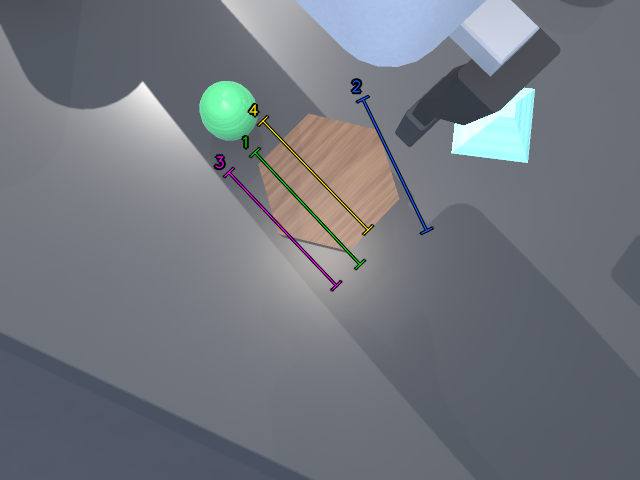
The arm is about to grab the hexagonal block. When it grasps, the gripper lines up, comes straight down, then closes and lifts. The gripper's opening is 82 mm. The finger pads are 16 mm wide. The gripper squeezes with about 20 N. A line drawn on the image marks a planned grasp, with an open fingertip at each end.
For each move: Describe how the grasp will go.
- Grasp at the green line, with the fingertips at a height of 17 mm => It's held firmly, and lifts cleanly.
